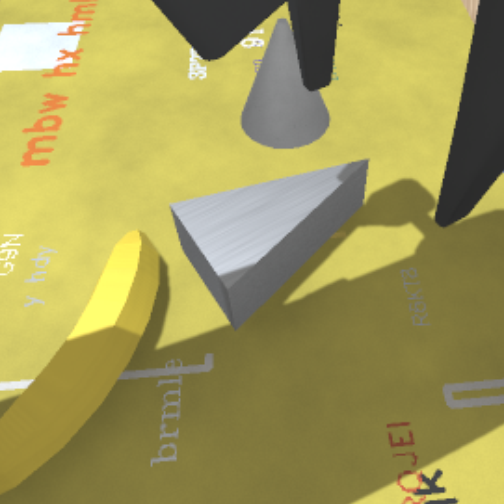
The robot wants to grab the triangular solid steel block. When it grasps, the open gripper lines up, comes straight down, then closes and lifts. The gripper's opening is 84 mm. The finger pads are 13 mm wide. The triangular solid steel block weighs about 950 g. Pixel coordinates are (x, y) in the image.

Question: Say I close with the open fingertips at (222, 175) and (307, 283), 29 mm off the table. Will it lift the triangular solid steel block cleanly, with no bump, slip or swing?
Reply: Yes
